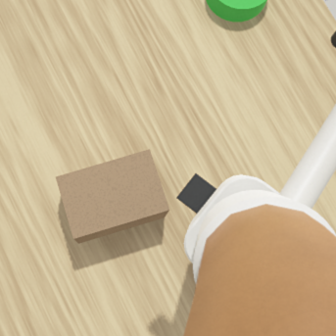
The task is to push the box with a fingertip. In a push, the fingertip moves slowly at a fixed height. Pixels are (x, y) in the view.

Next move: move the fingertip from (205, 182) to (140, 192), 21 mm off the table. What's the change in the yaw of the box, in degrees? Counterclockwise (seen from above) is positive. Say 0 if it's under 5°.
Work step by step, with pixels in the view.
In the view, it goes mostly left.
The center of mass is at (112, 198).
The push's line passes through the center of mass.
Pushing left, through the center of mass, slides it with almost no turn.
Answer: 0
